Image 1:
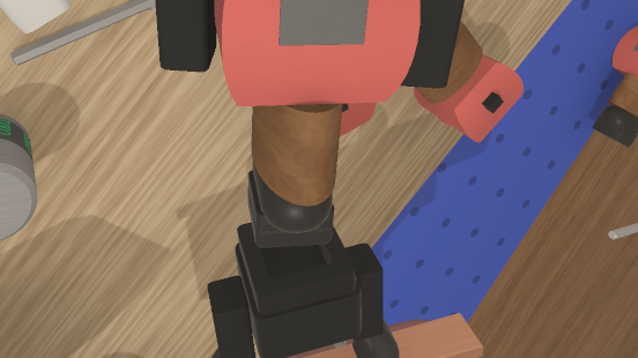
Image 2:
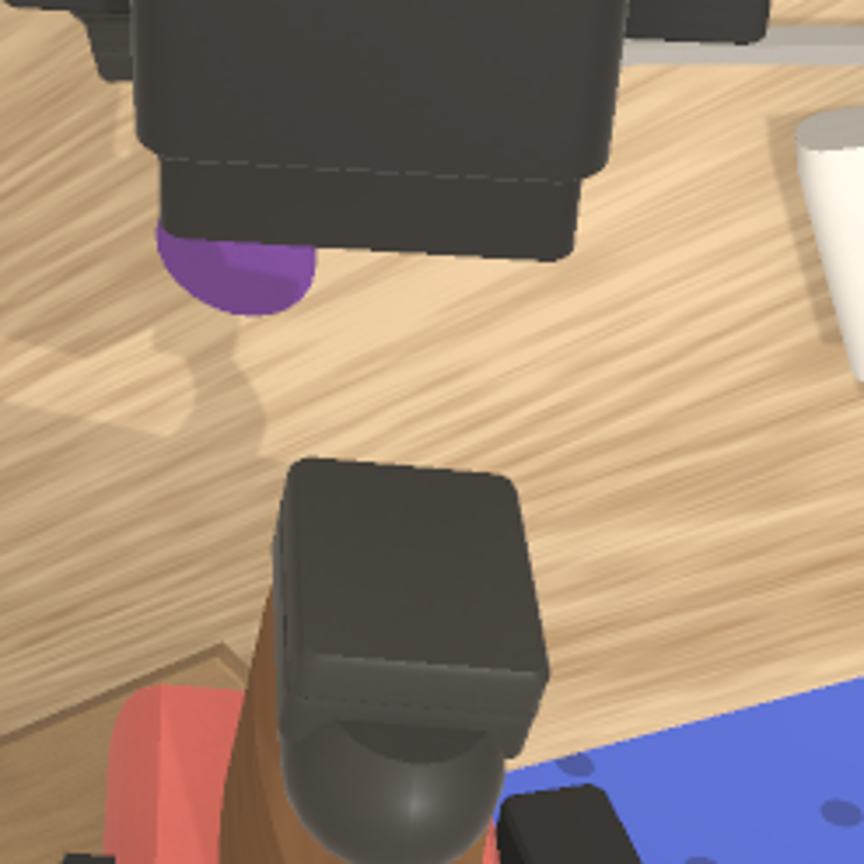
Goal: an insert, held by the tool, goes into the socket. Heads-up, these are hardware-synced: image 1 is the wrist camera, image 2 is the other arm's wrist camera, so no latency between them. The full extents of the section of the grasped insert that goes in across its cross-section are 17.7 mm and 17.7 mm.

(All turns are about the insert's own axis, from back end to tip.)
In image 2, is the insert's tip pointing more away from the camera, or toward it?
Toward

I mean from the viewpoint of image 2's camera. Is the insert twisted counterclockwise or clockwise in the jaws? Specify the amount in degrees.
13° clockwise
